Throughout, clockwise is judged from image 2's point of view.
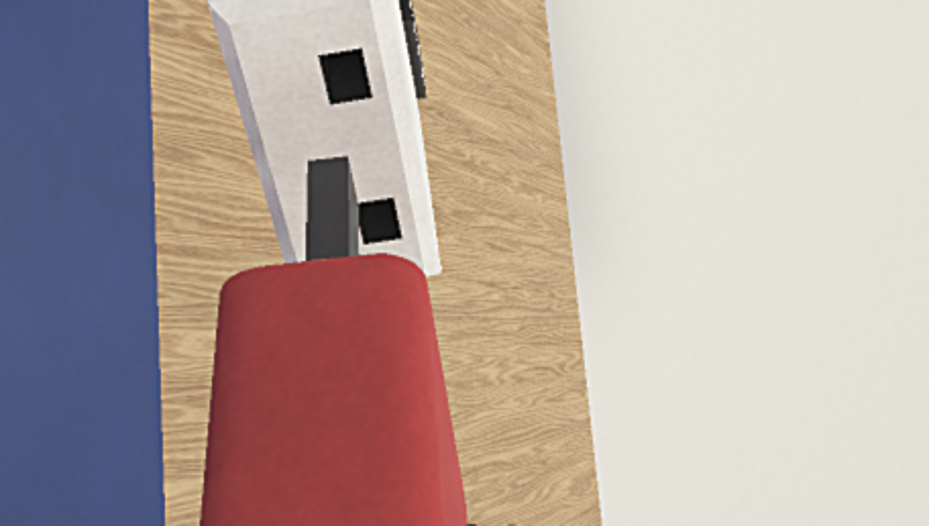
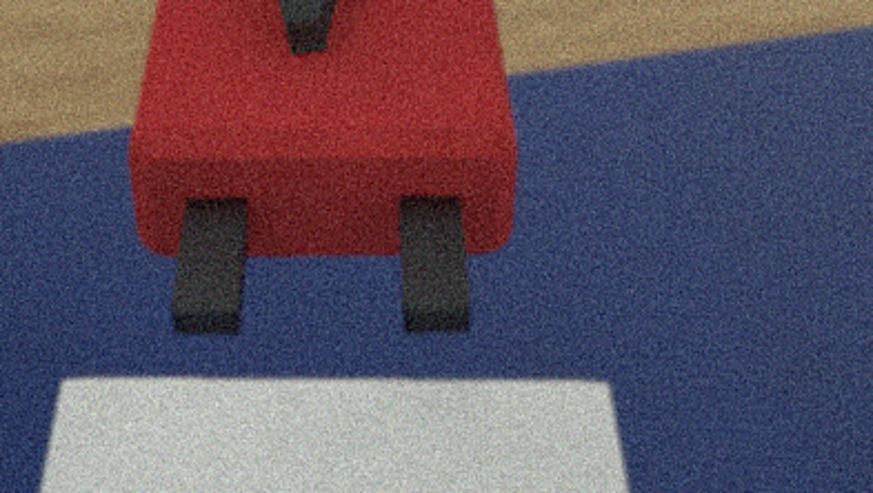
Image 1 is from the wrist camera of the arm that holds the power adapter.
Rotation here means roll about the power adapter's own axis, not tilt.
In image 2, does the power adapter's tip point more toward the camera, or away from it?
toward
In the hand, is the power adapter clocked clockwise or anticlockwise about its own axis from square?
clockwise
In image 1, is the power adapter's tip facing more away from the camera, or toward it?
away
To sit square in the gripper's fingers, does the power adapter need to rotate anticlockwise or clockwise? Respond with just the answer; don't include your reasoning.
anticlockwise
